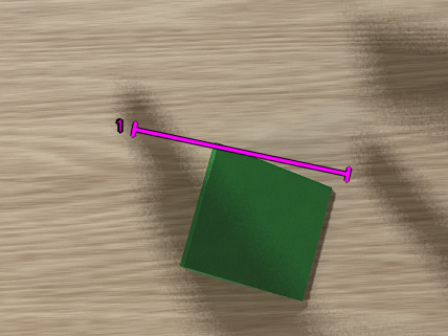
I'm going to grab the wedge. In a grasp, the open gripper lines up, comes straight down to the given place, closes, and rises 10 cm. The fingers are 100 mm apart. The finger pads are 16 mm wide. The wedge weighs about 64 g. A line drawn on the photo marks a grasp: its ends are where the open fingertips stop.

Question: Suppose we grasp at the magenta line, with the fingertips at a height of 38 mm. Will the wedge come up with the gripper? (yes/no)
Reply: no
